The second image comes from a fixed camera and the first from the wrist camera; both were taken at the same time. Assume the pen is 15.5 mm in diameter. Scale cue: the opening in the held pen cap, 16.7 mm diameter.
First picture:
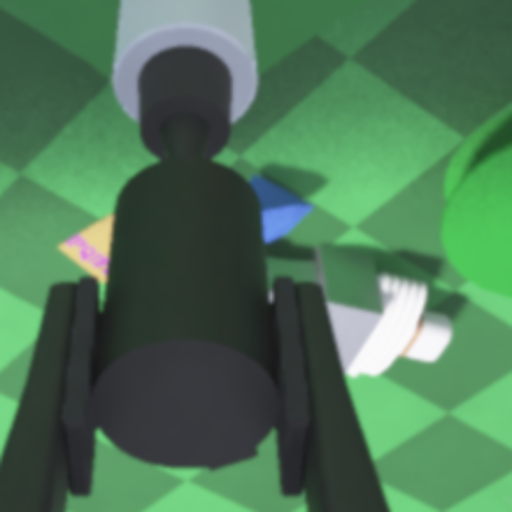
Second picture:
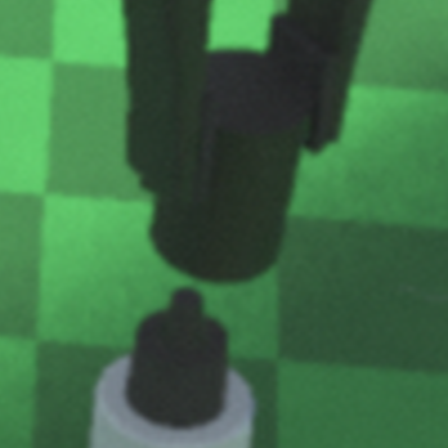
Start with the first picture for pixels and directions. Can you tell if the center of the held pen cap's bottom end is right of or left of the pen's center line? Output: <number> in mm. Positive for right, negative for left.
0.4

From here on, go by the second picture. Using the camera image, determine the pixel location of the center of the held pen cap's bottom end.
(213, 240)

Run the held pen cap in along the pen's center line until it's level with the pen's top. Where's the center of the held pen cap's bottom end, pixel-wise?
(204, 314)

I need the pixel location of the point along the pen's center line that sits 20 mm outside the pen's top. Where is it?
(200, 188)

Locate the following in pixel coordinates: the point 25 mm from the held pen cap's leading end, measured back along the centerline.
(241, 109)

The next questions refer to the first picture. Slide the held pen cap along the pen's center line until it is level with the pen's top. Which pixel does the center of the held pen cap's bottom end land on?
(187, 143)

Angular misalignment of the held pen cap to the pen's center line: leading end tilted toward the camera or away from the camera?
away

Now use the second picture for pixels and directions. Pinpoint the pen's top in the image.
(187, 296)

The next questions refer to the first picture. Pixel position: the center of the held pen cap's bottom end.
(188, 215)

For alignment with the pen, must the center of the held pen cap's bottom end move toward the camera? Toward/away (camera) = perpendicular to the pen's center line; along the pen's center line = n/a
no

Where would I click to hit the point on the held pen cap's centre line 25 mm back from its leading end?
(185, 377)

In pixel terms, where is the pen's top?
(185, 167)

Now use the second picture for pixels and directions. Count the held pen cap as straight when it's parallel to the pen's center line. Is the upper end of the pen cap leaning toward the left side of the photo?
No

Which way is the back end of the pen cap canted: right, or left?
It's canted right.
